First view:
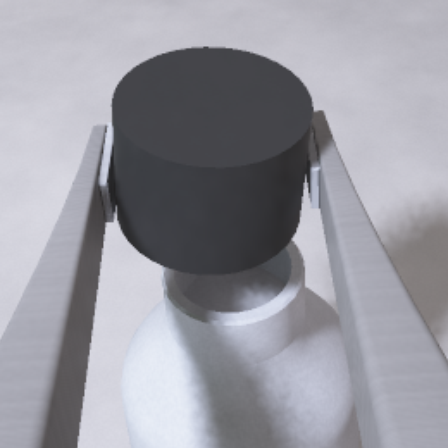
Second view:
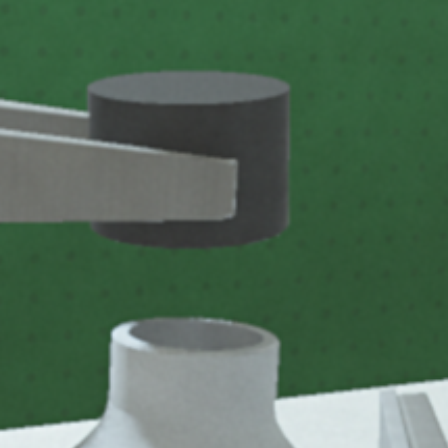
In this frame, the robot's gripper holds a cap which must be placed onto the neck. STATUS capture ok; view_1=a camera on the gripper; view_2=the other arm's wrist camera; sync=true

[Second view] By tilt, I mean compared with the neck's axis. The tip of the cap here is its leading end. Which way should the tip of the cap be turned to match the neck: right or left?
Left

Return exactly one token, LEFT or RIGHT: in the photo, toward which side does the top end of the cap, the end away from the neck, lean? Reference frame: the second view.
LEFT

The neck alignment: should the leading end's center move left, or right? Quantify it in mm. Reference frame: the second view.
right, 2.2 mm

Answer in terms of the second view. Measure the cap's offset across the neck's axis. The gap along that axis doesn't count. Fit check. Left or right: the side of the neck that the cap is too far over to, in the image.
Left

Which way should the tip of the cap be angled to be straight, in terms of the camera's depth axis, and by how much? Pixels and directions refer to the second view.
Toward the camera, 5°

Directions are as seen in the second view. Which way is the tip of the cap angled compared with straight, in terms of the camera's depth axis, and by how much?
Away from the camera, 5°

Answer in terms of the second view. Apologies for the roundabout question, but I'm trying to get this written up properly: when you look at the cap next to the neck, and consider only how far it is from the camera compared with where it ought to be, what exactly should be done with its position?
Move it closer to the camera

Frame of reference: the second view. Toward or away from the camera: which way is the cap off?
Away from the camera
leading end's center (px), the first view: x=209, y=205
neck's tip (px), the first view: x=232, y=266
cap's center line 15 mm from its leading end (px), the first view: x=211, y=145
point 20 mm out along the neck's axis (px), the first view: x=227, y=192
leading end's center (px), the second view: x=189, y=224
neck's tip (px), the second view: x=195, y=334
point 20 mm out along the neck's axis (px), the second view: x=201, y=225
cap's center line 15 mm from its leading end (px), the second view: x=188, y=142
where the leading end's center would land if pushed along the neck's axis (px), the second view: x=184, y=329
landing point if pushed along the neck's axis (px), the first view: x=215, y=277
